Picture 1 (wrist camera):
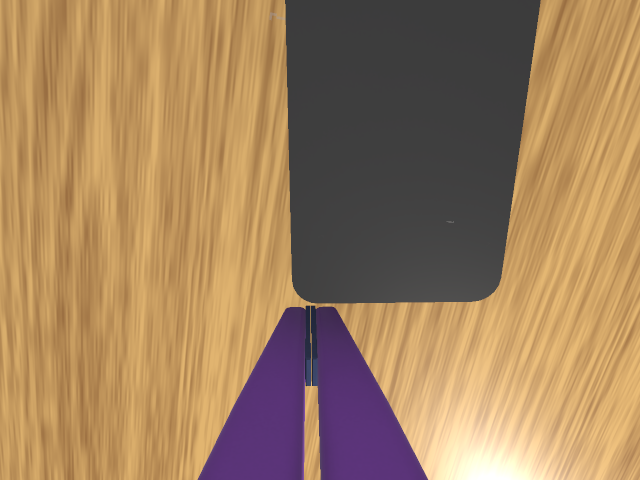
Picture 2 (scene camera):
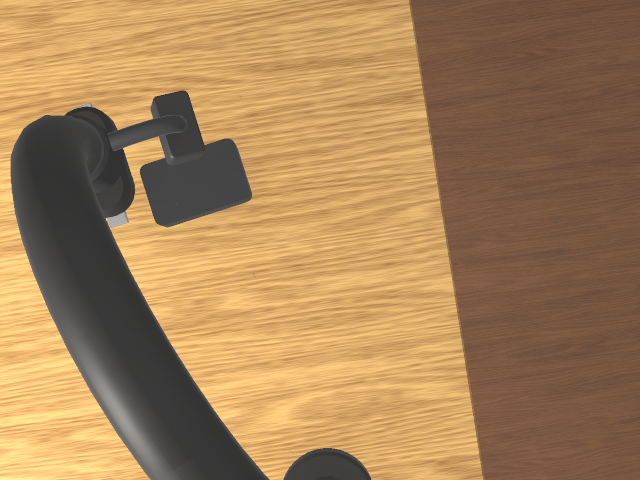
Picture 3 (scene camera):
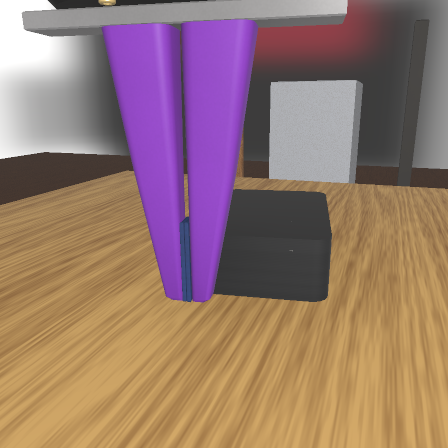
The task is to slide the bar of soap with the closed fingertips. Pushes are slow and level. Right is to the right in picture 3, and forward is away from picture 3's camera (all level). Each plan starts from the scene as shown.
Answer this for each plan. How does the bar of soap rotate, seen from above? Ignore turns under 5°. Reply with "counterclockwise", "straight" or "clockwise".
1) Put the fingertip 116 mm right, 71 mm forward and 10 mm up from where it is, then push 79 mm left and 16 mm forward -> counterclockwise
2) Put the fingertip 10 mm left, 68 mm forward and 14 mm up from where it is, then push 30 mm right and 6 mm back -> straight
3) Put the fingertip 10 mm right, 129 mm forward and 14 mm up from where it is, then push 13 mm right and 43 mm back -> straight
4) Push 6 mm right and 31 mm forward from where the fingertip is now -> clockwise
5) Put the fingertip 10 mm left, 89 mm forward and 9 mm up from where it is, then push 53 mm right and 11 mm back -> clockwise
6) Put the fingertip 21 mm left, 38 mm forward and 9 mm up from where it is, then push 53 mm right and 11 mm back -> counterclockwise
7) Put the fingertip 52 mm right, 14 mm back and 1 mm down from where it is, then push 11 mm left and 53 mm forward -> straight
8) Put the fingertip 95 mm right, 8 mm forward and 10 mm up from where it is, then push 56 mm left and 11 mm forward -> clockwise
